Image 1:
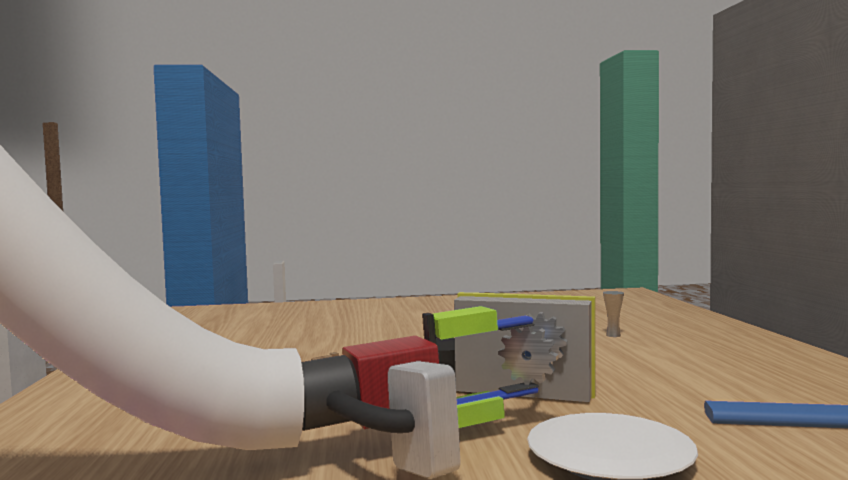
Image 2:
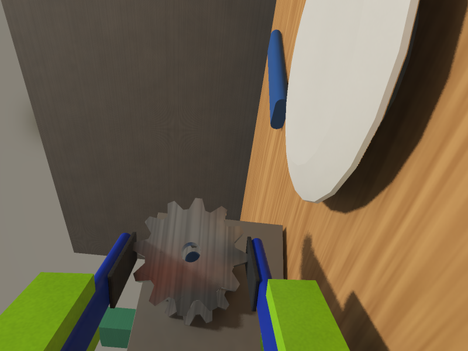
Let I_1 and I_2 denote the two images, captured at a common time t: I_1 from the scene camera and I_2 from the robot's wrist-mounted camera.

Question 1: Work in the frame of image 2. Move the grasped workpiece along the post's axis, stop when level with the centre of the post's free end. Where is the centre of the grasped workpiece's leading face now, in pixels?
(192, 256)
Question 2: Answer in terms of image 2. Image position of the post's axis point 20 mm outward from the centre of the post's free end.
(191, 245)
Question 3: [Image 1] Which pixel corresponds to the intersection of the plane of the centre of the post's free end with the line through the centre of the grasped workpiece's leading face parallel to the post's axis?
(529, 352)
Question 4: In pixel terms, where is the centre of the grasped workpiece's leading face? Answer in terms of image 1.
(529, 353)
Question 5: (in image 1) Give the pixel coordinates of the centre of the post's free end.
(528, 353)
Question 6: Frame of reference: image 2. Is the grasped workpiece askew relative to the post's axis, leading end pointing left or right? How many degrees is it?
0 degrees
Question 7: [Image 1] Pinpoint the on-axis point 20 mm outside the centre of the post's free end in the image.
(523, 359)
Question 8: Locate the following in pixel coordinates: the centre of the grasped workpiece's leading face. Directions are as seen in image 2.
(191, 254)
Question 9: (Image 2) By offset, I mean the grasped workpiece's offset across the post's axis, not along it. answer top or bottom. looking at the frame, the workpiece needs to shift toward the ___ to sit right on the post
bottom
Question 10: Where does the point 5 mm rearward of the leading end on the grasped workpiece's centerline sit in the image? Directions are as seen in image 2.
(191, 252)
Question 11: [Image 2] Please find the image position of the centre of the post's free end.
(193, 258)
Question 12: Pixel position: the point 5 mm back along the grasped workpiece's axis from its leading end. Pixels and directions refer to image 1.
(527, 354)
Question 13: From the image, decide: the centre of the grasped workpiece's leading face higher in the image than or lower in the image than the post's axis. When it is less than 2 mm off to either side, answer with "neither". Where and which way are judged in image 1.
neither
